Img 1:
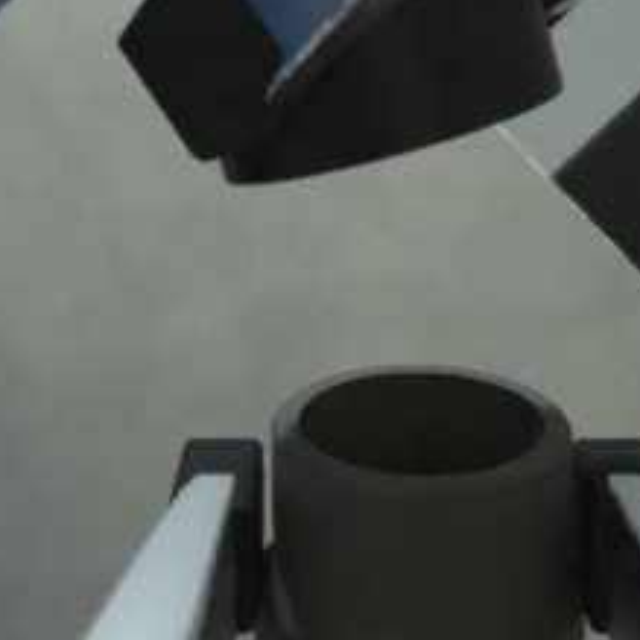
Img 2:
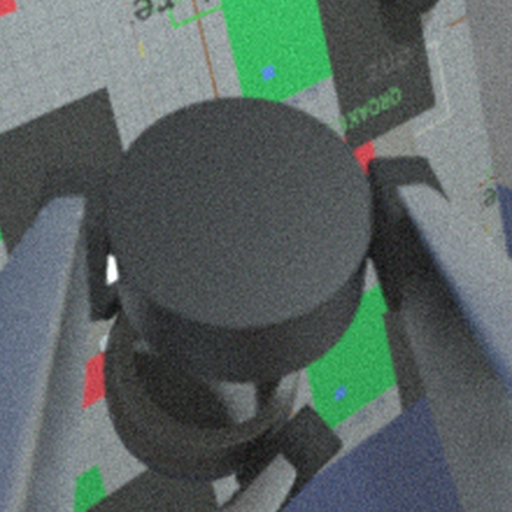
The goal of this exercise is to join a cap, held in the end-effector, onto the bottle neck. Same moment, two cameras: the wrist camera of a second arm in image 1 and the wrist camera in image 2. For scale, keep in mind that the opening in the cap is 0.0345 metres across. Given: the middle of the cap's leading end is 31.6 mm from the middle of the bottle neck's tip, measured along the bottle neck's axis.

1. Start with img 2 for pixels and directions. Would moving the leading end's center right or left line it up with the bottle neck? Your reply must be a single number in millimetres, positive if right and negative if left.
-2.5
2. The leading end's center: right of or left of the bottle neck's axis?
Right
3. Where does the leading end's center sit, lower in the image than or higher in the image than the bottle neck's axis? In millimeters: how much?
Higher, 6.4 mm
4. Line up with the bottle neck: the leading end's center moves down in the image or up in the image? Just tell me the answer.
Down
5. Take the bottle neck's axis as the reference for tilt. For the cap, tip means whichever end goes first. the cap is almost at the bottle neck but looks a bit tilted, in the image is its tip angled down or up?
its tip is angled down.
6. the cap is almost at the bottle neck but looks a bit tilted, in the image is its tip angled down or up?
its tip is angled down.
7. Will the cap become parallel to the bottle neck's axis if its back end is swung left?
No
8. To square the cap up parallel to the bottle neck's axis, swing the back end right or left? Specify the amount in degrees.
Right, 6°
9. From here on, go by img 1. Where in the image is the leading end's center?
(393, 133)
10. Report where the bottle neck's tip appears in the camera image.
(421, 419)
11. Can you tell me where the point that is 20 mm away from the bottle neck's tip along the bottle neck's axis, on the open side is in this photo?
(423, 249)
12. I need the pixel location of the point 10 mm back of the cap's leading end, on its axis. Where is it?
(369, 47)
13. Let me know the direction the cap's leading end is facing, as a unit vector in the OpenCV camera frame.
[0.27, 0.95, 0.13]
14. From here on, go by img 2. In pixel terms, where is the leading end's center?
(239, 263)
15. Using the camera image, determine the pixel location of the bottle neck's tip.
(209, 345)
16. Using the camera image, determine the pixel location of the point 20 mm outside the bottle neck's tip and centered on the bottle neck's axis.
(218, 321)
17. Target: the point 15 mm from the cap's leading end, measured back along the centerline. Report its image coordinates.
(238, 210)
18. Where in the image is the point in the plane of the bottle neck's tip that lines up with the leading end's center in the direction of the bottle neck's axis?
(222, 308)
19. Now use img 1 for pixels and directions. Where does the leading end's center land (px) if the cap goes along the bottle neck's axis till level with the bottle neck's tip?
(391, 397)
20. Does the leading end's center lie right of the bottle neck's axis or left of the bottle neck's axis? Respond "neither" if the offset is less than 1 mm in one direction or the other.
Left
